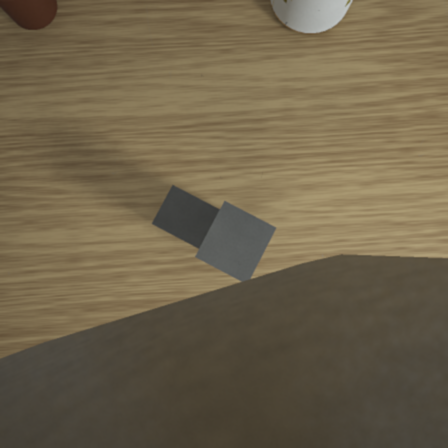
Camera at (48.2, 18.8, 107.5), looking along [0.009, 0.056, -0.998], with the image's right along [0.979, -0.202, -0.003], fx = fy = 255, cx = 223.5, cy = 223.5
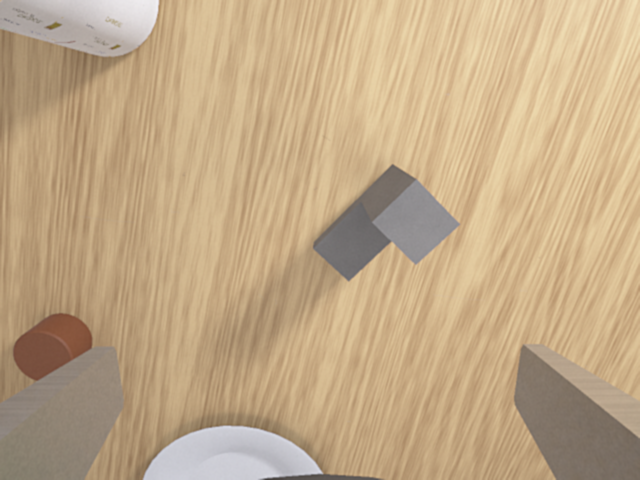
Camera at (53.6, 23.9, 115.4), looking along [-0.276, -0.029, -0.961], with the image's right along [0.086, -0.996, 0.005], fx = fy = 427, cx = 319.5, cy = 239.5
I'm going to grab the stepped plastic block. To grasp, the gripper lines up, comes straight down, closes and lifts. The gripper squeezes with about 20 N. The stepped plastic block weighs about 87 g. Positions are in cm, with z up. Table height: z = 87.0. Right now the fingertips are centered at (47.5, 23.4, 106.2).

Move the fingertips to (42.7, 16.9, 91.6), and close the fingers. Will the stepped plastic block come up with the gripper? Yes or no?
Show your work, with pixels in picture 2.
Open fingertips: (337, 311) and (497, 310)
Their height above the table: 4.6 cm
Way in: clear.
Between the pads: nothing. They close 3.0 cm short of it.
Answer: No
